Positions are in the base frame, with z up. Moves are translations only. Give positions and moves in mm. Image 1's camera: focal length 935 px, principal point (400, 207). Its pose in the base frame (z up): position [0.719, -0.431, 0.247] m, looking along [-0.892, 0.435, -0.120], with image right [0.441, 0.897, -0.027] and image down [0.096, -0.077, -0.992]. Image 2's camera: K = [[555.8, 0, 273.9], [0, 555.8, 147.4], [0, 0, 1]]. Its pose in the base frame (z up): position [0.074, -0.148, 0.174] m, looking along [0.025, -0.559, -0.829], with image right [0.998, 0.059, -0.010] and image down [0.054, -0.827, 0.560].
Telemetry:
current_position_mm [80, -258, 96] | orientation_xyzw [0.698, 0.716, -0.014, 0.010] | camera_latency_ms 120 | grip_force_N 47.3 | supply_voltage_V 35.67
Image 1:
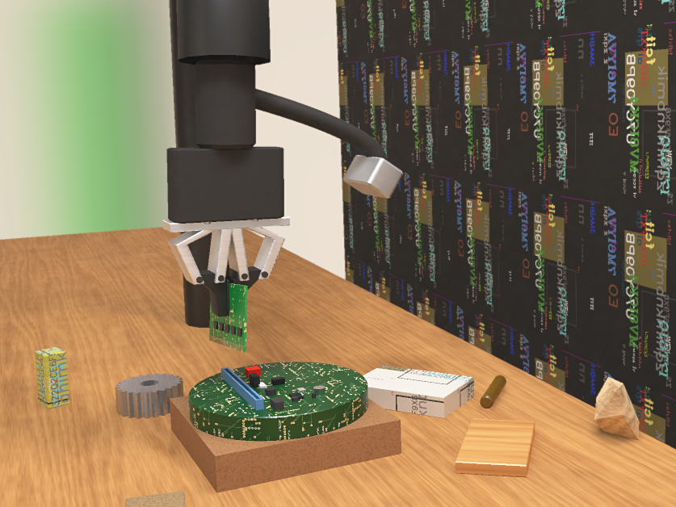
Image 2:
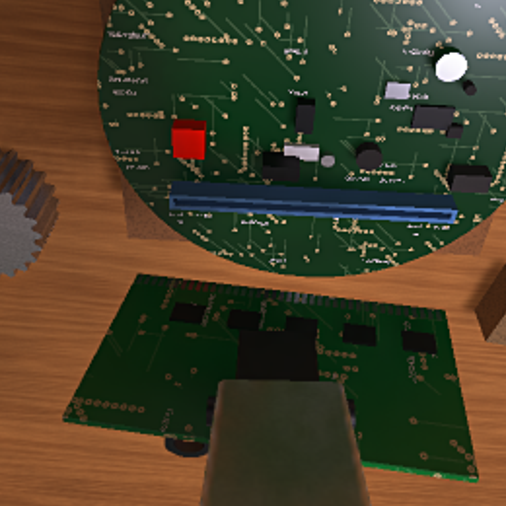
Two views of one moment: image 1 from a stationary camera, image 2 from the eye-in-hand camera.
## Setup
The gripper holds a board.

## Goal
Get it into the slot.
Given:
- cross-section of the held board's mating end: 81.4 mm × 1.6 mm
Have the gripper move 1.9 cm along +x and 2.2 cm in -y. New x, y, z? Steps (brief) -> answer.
Now at [80, -258, 96]
Move by [19, -22, 0]
x: 80 + 19 = 99
y: -258 - 22 = -280
z: 96 + 0 = 96
Answer: [99, -280, 96]
